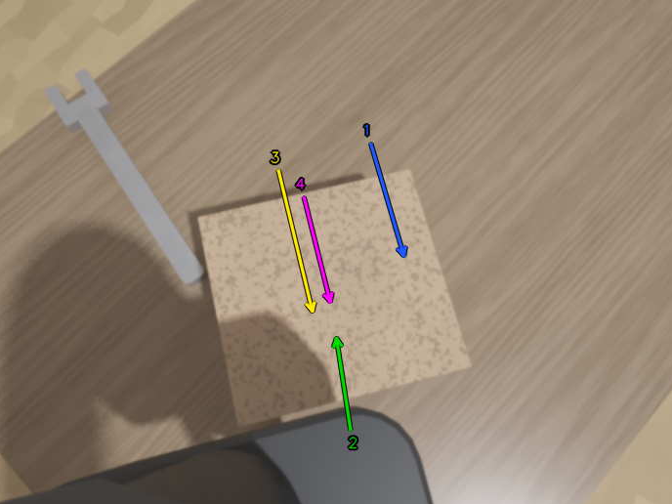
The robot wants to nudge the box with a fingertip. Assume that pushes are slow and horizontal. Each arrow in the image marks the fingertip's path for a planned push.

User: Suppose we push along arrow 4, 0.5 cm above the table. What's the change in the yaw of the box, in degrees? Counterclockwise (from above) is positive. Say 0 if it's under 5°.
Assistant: 0
